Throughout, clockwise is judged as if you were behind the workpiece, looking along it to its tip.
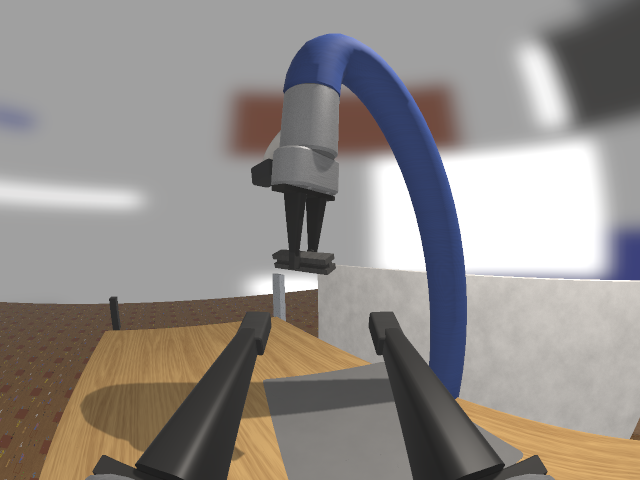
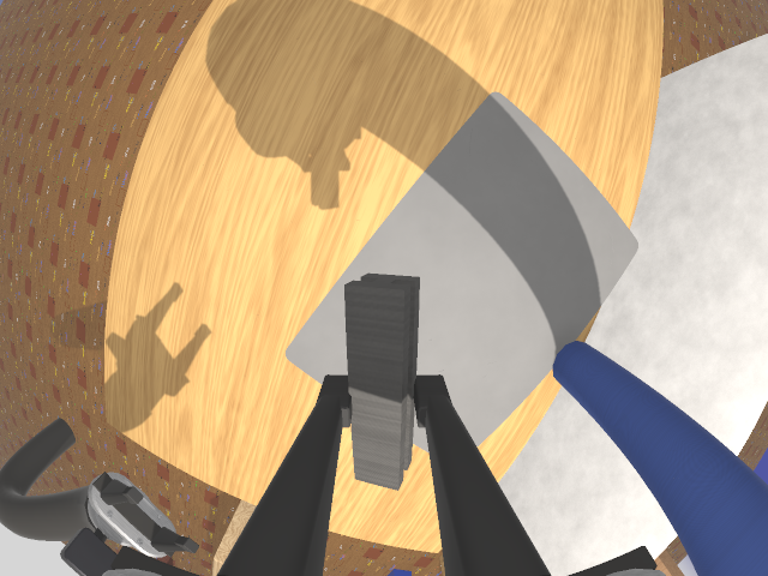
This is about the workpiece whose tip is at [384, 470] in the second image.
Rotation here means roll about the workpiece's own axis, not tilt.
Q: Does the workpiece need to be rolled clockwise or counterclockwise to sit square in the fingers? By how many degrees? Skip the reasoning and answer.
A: Counterclockwise, 20°
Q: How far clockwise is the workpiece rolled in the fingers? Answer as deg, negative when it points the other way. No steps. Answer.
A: 20
